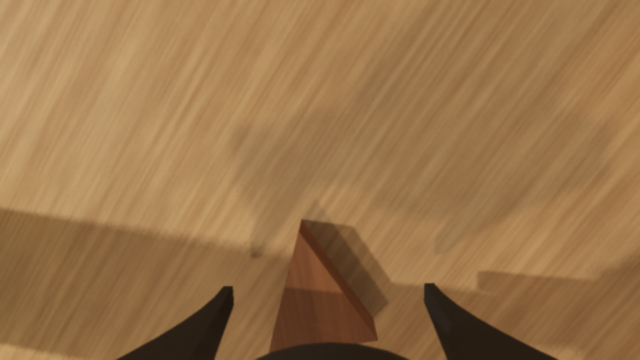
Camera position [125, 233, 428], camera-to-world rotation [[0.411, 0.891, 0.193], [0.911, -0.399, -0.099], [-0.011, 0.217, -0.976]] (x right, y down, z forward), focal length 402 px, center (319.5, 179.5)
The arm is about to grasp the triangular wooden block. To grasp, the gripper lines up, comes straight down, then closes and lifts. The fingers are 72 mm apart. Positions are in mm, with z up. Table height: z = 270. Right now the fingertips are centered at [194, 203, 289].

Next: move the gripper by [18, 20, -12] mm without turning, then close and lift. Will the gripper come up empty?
Yes

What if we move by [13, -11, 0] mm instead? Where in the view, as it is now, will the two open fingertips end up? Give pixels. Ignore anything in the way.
[222, 334] and [408, 331]
